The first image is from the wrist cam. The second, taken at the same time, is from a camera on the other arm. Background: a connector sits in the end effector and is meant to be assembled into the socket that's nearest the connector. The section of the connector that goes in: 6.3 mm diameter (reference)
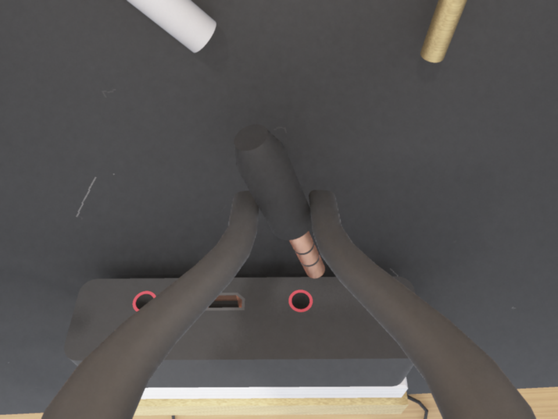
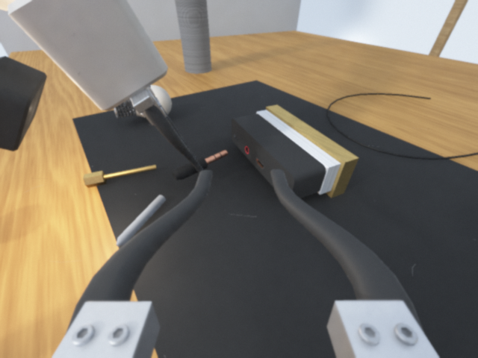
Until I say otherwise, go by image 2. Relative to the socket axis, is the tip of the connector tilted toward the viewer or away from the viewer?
Away
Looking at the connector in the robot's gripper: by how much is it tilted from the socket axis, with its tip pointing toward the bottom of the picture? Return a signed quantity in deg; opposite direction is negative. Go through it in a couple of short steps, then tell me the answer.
Tip at (226, 152)
50 mm back along its center line: (187, 170)
If it were straight, that would be at (181, 163)
The difference has a component of 8.1 px toward the bottom of the picture
At about 0.99 px/mm, that's 8.1 / 0.99 = 8.2 mm
Its back end leans asin(8.2 / 50) = 9° that way, so its tip points toward the top of the picture
=> -9
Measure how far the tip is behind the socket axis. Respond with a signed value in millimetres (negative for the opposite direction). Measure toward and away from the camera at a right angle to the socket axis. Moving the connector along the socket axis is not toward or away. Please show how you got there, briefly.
Image 2: tip at (226, 152), socket at (247, 150)
Image 1: tip at (316, 271), socket at (300, 300)
Let g be the gap along the axis, d the offset away from image 2's camera, and s the offset downward in image 2
s ≈ -2.8 mm
In image 2 it looks 22.7 mm out along the axis: 0.91 g + 0.41 d = 22.7
In image 1 it looks 4.6 mm across the axis (right is positive): 0.77 d - 0.64 s = 4.6
Solving: g = 23.3 mm, d = 3.6 mm
=> 3.6
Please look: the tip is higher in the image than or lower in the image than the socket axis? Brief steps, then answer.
Tip at (226, 152), socket at (247, 150)
Gap along the axis ≈ 23.2 mm
Pushed straight in, it lands at (245, 147)
Its miss has a component of 2.5 px toward the top of the picture
Scale that way ≈ 0.89 px/mm
Offset = 2.5 / 0.89 = 2.8 mm
=> Higher
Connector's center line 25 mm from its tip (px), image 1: (296, 230)
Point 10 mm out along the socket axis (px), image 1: (301, 288)
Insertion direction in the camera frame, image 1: [0.02, 0.59, 0.81]
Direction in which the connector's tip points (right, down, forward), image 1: [0.29, 0.57, 0.77]
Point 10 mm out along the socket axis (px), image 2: (239, 152)
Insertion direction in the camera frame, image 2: [0.90, -0.26, 0.34]
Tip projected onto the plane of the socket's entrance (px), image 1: (313, 301)
